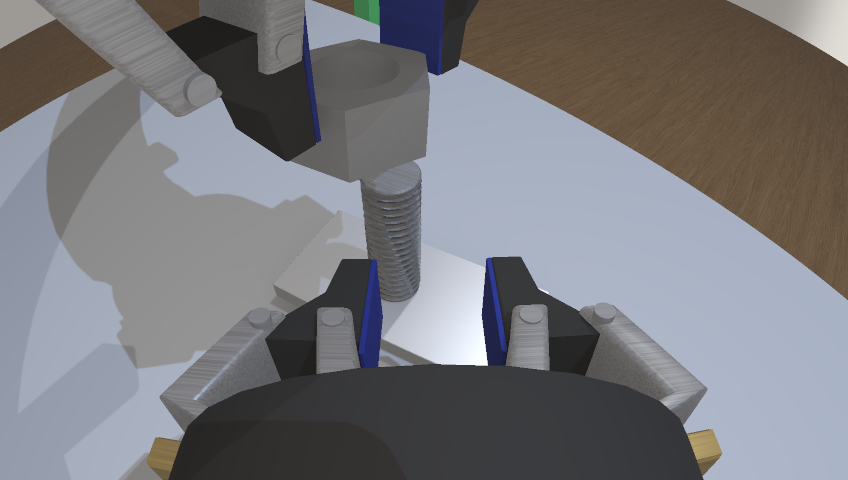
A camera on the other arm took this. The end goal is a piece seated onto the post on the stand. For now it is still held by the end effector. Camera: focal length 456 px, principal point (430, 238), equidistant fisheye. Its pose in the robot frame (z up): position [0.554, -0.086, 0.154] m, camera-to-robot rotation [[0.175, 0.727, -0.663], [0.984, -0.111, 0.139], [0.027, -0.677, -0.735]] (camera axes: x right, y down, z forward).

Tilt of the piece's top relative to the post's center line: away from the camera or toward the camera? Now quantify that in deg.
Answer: away, 1°

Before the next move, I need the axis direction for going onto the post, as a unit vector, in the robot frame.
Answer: [0.00, 0.00, -1.00]

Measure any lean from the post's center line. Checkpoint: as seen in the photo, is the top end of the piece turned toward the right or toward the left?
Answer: right

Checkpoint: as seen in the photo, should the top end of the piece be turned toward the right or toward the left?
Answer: left

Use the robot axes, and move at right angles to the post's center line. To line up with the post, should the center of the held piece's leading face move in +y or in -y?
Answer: +y

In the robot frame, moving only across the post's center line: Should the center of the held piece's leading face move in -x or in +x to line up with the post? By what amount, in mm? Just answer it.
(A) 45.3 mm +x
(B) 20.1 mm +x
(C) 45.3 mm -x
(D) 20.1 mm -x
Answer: D

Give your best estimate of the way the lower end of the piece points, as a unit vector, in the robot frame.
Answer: [0.02, -0.03, -1.00]

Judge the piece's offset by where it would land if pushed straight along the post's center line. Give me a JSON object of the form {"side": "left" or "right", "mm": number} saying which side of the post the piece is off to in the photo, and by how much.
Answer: {"side": "left", "mm": 8.7}

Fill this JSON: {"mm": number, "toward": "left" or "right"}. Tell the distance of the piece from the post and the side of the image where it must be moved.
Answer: {"mm": 8.7, "toward": "right"}

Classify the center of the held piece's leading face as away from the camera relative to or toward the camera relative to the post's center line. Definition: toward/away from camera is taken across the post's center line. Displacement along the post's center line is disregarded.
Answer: toward

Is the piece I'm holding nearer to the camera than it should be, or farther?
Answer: It's nearer than it should be.
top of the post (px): (390, 172)
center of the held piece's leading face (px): (355, 134)
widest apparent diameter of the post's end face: 58 px
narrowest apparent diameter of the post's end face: 36 px
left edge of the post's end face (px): (361, 174)
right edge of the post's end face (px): (419, 170)
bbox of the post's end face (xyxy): [361, 155, 419, 191]
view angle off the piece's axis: 57°
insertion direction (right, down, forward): [-0.03, 0.68, 0.74]
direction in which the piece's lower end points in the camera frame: [-0.05, 0.70, 0.72]
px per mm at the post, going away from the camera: 2.0
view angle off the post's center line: 51°
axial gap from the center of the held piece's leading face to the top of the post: 28.9 mm
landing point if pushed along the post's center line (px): (364, 221)
